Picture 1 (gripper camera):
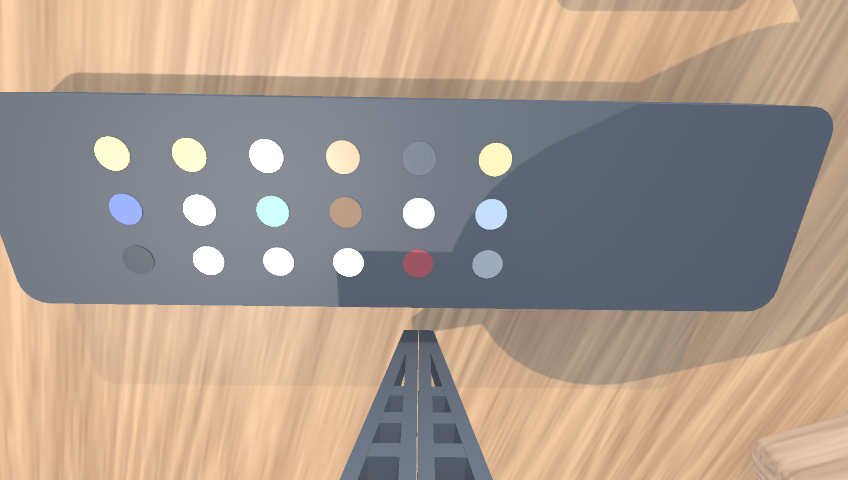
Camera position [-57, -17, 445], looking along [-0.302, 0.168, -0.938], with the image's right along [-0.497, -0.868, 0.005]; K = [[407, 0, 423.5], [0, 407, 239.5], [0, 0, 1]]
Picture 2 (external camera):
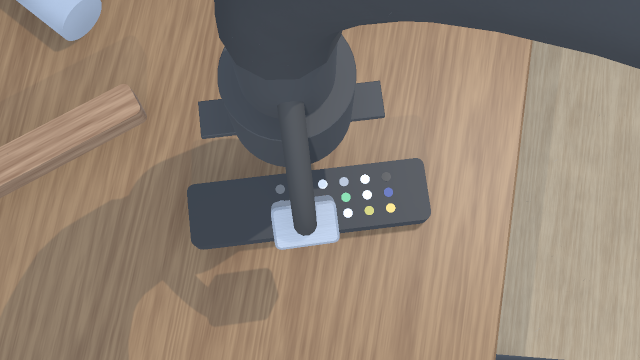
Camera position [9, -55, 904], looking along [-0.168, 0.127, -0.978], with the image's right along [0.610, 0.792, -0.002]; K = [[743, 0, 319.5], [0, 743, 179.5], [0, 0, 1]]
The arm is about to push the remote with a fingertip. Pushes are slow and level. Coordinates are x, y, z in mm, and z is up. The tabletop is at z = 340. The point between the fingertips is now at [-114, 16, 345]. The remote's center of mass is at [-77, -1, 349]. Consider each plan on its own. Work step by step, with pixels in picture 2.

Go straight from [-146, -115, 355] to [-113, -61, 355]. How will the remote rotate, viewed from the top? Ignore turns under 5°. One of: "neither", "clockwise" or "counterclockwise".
Center of mass: [308, 204]
Path: [130, 222] to [215, 213]
The line of the push goes through the center of mass.
That leaves almost no lever to turn it.
Answer: neither

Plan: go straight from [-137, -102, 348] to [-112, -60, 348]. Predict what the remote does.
Center of mass: [308, 204]
Path: [153, 222] to [217, 215]
The line of the push goes through the center of mass.
That leaves almost no lever to turn it.
Answer: It slides along with almost no turn.

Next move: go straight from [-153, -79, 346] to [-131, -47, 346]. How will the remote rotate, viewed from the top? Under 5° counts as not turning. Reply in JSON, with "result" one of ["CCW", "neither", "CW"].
Center of mass: [308, 204]
Path: [167, 188] to [217, 186]
Looking along the push, its line passes 18 mm left of the center of mass.
The fingertip meets that side 41° from head-on, so it slides along it, and the force ends up near the center of mass.
Answer: {"result": "neither"}
